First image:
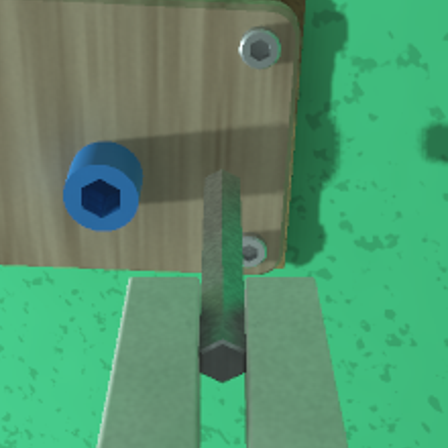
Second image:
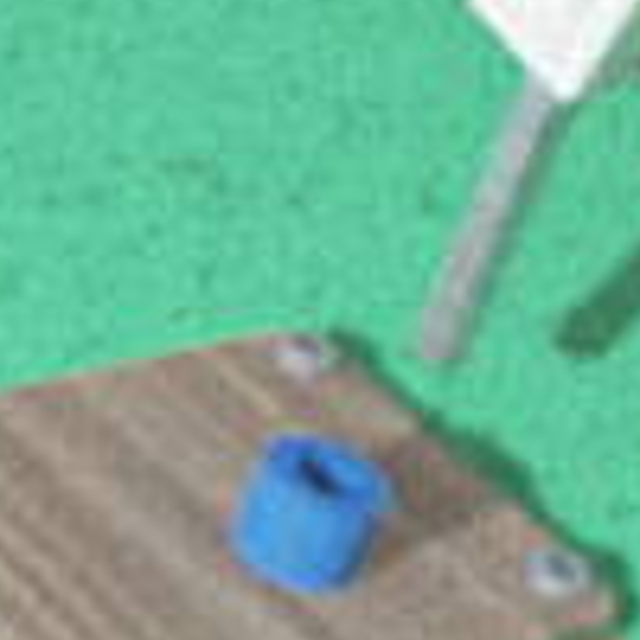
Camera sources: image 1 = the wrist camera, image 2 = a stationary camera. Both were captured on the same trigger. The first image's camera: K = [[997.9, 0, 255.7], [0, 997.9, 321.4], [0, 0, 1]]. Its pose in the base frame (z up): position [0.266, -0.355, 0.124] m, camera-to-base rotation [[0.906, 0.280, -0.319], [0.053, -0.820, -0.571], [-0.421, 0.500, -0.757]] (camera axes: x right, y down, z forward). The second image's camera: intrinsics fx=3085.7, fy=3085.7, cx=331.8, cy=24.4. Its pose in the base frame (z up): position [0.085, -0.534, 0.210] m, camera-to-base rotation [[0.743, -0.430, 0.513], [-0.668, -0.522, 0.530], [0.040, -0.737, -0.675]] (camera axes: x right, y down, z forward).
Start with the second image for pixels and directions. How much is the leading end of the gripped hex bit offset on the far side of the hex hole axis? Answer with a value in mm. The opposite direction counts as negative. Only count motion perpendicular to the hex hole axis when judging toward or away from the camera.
17.4
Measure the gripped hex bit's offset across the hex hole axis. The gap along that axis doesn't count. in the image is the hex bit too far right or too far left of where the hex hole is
too far right
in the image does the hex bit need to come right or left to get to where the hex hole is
left
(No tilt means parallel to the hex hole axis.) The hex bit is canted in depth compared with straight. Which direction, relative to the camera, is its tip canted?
Toward the camera
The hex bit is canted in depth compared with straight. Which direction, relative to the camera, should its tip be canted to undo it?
Away from the camera
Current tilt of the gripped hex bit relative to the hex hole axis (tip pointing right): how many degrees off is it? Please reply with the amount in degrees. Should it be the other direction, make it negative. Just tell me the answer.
1
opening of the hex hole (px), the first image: (100, 198)
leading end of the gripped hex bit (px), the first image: (222, 186)
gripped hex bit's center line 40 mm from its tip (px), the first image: (222, 355)
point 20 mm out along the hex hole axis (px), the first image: (81, 273)
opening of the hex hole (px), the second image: (328, 474)
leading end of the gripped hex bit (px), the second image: (440, 354)
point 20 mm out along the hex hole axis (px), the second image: (420, 269)
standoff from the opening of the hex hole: 4.9 mm
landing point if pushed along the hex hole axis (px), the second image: (419, 401)
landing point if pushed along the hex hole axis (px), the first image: (222, 170)
